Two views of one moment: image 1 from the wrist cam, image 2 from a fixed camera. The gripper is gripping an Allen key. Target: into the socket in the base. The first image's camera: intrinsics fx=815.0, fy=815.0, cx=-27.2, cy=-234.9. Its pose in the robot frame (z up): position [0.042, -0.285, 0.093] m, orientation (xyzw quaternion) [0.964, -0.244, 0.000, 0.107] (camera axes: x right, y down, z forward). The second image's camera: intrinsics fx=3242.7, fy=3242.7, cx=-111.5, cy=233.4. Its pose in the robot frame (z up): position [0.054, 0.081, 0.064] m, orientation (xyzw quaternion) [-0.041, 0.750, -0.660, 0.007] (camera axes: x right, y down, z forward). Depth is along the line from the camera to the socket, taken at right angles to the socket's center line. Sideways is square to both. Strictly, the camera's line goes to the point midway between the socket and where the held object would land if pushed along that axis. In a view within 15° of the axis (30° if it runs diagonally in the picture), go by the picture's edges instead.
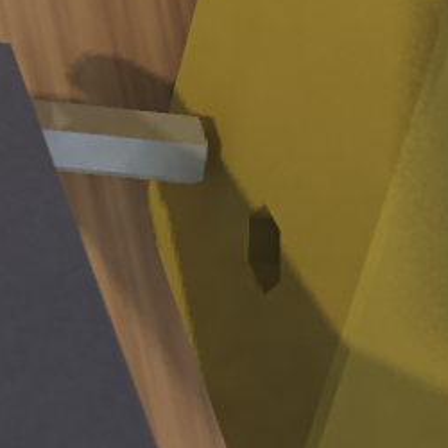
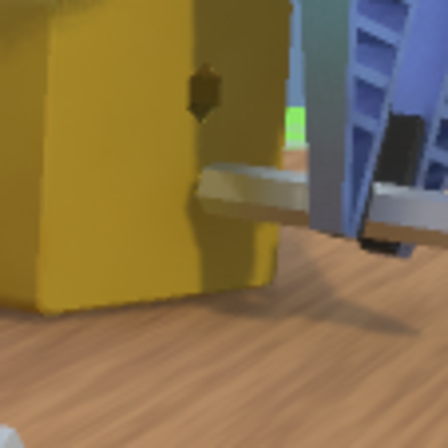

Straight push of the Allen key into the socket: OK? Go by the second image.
No. Swing the Allen key's tail end 2 degrees nearer to the camera, pivoting on its tip. Turn it 16 degrees anticlockwise, as seen from its tail end. Shift the Allen key 12.4 mm toward the top of the picture and 0.9 mm nearer to the camera. Then push it straight in.
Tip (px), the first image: x=198, y=150
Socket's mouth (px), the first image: x=261, y=247
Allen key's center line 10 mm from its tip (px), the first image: x=108, y=141
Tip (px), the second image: x=209, y=187
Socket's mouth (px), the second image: x=204, y=93
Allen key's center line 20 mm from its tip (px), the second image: x=336, y=205
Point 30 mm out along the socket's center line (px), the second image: x=392, y=114
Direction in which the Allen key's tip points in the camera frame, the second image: [-0.76, -0.13, 0.64]
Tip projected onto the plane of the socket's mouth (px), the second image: x=196, y=185
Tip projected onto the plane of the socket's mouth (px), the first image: x=217, y=153

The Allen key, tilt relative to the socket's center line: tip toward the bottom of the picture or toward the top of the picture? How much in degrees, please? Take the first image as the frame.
1 degree up

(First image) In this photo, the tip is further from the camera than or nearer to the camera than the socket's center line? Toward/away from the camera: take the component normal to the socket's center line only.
Further

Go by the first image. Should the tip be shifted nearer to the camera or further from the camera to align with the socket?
Nearer
